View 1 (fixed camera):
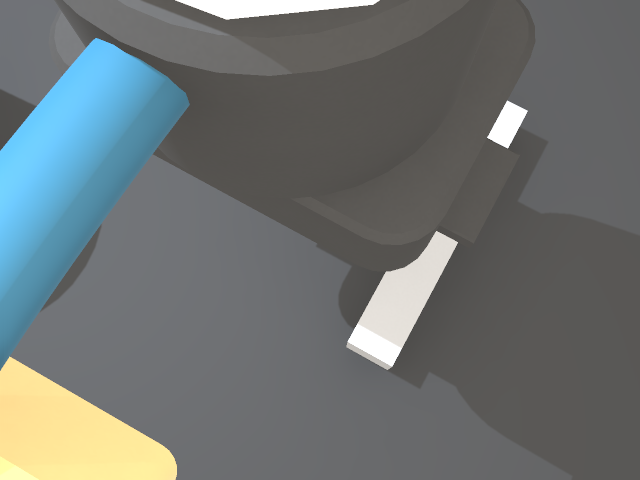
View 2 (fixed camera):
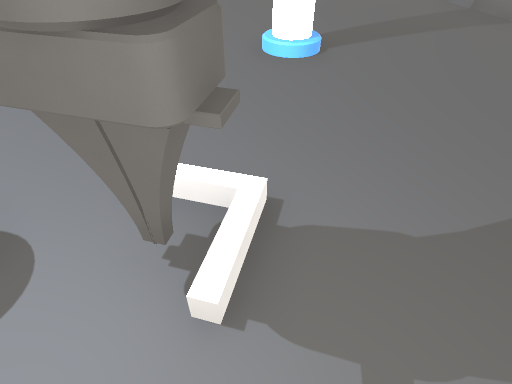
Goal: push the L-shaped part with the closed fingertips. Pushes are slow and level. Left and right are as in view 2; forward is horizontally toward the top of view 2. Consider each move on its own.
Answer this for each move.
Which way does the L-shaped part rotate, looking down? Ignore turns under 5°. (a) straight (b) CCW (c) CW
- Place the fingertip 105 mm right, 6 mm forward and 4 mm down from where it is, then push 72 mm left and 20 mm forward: a
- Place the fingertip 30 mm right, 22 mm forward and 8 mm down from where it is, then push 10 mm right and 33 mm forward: a
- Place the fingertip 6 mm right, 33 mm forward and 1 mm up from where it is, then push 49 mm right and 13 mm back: a
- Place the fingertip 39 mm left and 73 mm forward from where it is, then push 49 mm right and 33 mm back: a
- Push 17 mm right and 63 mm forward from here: c
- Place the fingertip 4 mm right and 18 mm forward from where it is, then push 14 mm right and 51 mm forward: c
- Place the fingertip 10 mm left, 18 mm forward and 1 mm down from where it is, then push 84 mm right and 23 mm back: b
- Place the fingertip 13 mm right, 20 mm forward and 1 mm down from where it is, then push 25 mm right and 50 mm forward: c
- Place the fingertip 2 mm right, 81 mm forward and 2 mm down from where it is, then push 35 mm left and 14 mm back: b
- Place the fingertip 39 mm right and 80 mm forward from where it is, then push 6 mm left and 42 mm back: a
